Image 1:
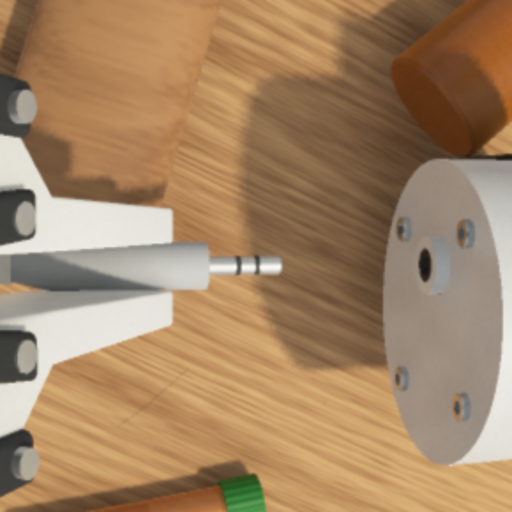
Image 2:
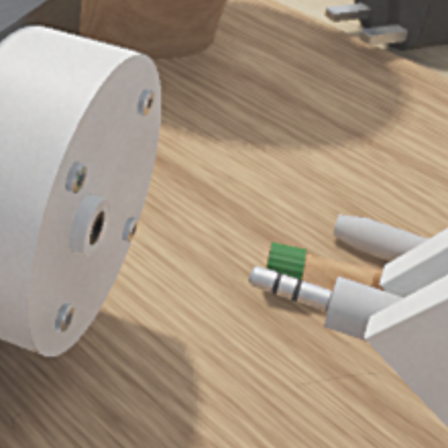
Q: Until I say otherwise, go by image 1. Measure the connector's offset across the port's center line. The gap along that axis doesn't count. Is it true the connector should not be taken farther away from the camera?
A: No
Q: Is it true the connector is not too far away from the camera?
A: Yes
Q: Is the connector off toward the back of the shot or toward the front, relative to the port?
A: Toward the front
